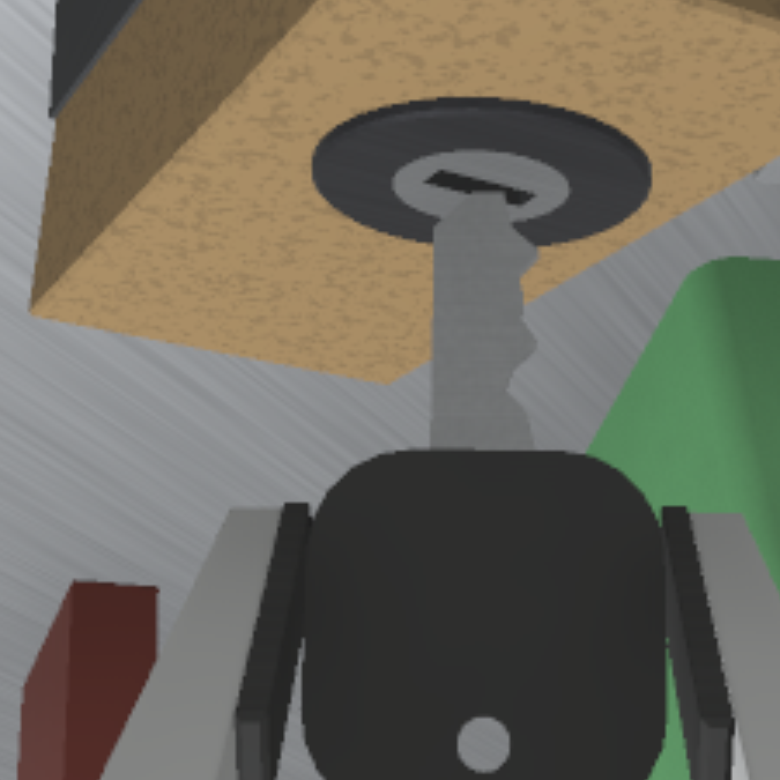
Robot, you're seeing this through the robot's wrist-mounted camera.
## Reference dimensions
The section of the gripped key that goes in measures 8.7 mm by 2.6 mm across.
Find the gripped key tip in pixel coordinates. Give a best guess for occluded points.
[487, 197]

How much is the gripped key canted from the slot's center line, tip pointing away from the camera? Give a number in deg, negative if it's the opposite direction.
-6

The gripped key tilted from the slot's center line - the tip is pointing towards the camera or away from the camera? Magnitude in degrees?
towards, 6°

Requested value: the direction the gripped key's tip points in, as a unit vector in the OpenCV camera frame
[0.01, -0.95, 0.30]

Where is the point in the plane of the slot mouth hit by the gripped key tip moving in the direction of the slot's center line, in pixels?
[488, 183]

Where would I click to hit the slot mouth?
[480, 188]

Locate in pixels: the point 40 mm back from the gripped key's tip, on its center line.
[484, 703]

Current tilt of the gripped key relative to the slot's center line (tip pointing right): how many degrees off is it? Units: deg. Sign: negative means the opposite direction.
-2

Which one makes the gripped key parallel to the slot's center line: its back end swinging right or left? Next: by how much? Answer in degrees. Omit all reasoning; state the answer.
left, 2°

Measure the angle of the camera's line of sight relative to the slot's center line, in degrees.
66°

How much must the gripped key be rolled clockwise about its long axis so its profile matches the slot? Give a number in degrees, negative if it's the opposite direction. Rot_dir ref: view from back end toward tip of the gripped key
28
